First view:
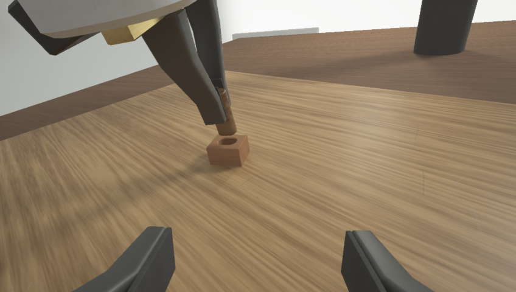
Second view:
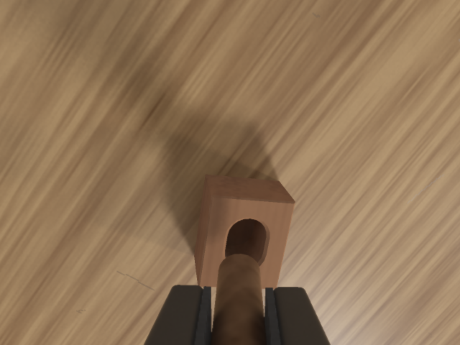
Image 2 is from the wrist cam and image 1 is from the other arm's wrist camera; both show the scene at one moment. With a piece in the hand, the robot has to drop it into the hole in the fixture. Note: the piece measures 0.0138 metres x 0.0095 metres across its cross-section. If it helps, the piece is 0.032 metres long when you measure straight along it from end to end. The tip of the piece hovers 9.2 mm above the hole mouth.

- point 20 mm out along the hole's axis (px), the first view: (222, 116)
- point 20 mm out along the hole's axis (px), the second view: (265, 296)
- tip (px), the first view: (227, 132)
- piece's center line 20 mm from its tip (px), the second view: (237, 343)
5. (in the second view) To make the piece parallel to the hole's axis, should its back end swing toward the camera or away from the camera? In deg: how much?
away, 5°
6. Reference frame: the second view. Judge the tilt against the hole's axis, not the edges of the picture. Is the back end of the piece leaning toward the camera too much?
Yes
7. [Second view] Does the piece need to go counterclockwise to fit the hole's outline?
No
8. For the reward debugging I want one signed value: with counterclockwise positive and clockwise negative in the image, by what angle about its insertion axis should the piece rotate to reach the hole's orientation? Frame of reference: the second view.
-3°
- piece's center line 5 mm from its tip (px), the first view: (226, 126)
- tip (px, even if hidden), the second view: (238, 279)
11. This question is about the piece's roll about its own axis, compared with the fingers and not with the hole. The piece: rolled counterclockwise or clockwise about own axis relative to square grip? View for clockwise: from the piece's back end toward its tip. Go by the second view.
clockwise
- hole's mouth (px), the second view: (246, 245)
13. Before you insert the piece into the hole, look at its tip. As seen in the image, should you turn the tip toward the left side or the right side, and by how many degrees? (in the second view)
The left side, 9 degrees
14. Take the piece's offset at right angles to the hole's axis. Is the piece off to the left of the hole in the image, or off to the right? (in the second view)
It's off to the left.
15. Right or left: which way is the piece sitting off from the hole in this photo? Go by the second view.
left
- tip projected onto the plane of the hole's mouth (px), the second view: (231, 257)
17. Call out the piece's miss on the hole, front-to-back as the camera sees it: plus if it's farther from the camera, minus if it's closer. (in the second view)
+2.0 mm
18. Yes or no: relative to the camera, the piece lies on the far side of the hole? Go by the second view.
Yes
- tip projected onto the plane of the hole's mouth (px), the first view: (230, 143)
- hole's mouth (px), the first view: (227, 141)
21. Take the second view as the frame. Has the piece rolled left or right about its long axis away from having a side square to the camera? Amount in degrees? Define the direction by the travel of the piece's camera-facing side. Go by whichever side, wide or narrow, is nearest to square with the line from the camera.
right, 5°
